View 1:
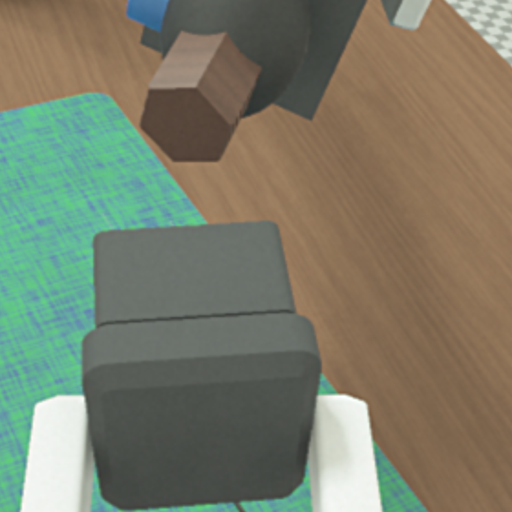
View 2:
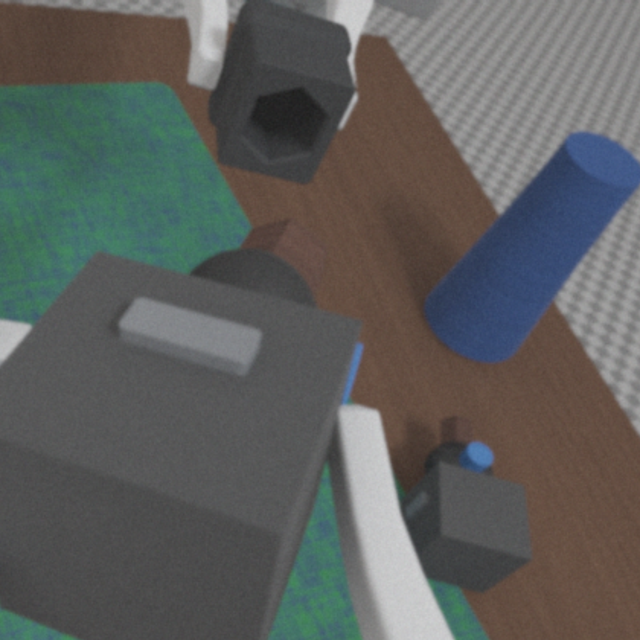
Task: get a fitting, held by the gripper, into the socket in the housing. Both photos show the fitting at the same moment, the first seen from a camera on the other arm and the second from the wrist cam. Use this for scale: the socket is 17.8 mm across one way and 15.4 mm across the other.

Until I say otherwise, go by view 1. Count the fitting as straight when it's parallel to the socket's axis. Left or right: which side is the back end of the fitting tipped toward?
Right

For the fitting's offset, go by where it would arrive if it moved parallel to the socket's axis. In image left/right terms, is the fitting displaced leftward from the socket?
No

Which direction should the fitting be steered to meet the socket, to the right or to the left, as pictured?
It should be steered to the left.

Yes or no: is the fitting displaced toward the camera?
No

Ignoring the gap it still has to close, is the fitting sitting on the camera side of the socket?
No
